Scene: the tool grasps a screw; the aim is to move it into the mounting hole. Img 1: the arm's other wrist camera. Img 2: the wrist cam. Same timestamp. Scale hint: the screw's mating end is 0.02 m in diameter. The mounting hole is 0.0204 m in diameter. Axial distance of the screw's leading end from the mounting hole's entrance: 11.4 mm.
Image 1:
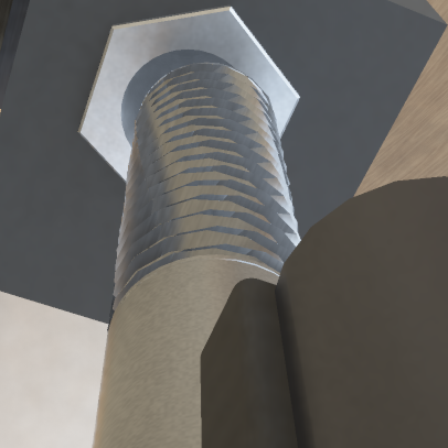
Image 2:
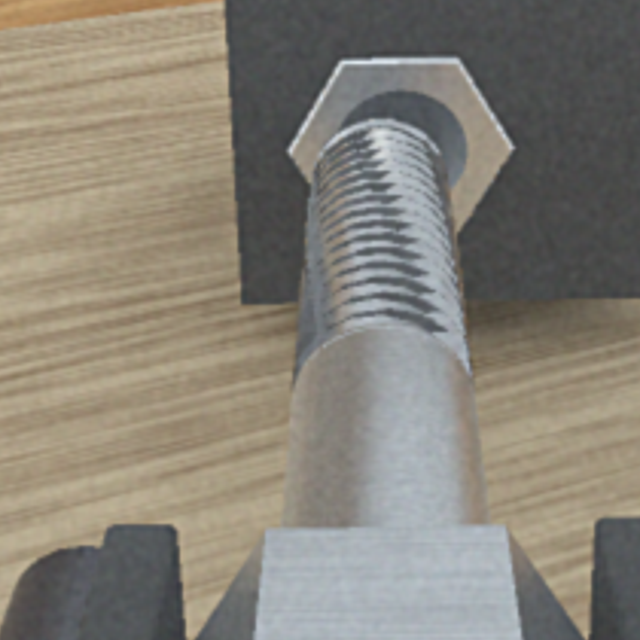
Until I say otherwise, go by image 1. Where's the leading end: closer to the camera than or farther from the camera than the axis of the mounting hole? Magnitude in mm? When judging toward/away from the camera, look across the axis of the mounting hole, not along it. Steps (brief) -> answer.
Image 1: leading end at (205, 128), mounting hole at (187, 115)
Image 2: leading end at (379, 178), mounting hole at (400, 151)
Let g be the gap along the axis, d the offset away from image 1's camera, and s the offset to the right in image 1
s ≈ 2.6 mm
In image 1 it looks 1.7 mm out along the axis: 0.37 g + 0.93 d - 0.02 s = 1.7
In image 2 it looks 3.6 mm out along the axis: 0.44 g - 0.3 d - 0.84 s = 3.6
Solving: g = 11.4 mm, d = -2.6 mm
Final answer: 2.6 mm closer
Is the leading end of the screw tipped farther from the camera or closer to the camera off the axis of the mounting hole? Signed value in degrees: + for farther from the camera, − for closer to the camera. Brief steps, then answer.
If it were straight, the screw would be seen about 22° from end-on
It's seen about 22° from end-on
Its rear end leans 22 - 22 = 0°
Final answer: 0
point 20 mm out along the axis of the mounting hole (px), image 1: (187, 171)
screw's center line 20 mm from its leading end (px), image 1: (207, 192)
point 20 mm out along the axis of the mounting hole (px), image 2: (404, 216)
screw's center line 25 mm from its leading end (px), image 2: (381, 270)
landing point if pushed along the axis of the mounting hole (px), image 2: (379, 143)
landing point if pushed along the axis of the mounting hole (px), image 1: (203, 99)
